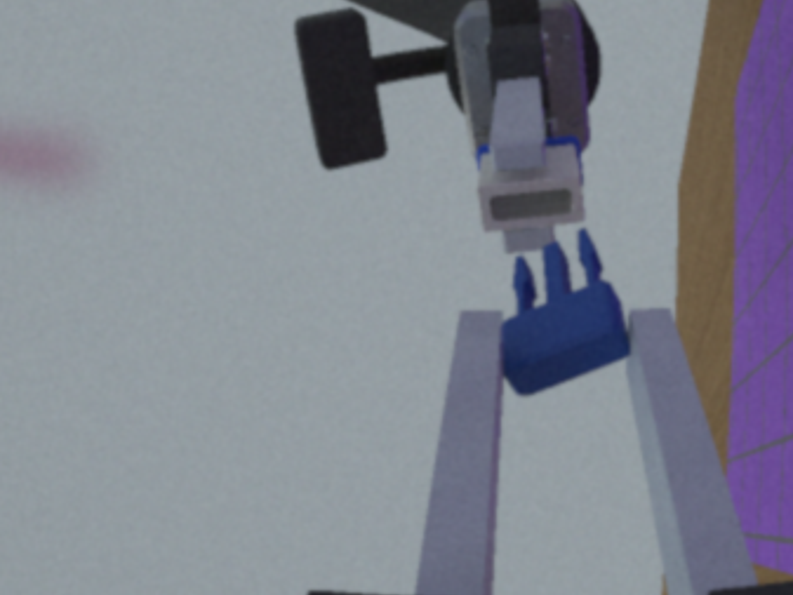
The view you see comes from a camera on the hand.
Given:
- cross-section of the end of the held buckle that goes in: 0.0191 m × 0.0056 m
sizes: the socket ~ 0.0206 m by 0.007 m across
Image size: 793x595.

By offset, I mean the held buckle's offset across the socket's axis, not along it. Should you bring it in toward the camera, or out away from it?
In toward the camera
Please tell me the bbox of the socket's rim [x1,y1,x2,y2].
[488, 187, 573, 222]
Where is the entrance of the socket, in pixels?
(531, 205)
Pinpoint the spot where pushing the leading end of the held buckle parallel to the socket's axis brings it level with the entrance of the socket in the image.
(551, 208)
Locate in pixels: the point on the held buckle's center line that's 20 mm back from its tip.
(560, 303)
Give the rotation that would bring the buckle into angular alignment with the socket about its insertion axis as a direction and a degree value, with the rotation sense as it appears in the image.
clockwise 20 deg
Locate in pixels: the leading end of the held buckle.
(555, 252)
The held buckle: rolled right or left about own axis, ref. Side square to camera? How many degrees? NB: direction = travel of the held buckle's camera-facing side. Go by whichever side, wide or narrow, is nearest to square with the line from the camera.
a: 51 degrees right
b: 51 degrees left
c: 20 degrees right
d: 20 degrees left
d
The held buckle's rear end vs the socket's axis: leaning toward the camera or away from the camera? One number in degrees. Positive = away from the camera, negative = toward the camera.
4
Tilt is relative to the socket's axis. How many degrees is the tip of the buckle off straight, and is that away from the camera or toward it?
4°, toward the camera
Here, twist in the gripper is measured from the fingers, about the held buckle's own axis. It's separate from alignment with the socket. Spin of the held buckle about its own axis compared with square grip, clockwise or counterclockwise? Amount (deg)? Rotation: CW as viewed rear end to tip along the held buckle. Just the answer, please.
25 degrees counterclockwise
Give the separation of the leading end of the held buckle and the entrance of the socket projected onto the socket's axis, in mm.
24.7
